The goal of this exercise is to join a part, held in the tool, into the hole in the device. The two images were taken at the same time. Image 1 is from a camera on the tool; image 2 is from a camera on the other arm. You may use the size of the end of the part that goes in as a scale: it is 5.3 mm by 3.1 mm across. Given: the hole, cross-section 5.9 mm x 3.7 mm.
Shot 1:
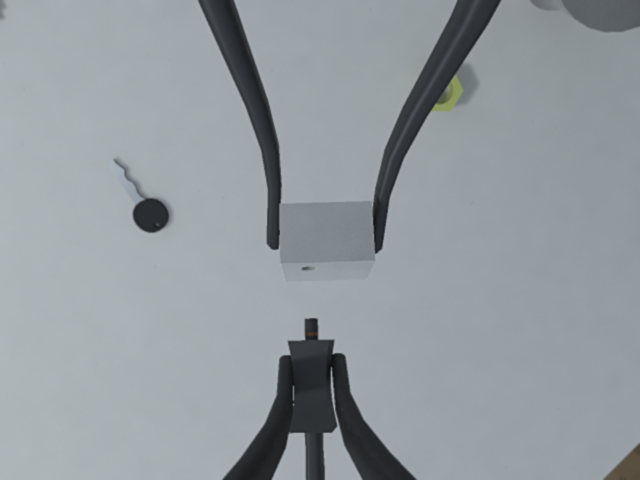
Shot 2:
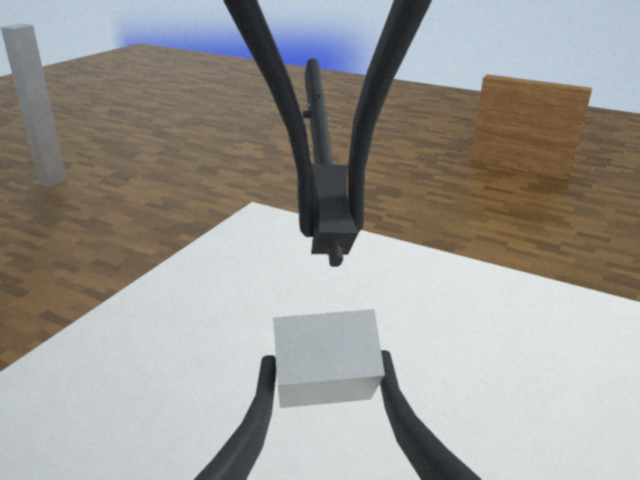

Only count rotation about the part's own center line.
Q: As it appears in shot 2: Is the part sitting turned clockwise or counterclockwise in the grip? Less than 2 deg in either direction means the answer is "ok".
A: Clockwise
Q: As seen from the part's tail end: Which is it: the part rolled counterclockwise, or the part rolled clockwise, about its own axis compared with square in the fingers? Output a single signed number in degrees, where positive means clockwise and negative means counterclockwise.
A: -10
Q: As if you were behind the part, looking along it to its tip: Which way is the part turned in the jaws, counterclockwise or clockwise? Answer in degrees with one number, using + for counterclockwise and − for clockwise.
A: 10
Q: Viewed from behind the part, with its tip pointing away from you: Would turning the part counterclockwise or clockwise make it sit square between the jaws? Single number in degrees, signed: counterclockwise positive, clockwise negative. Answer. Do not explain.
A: -10
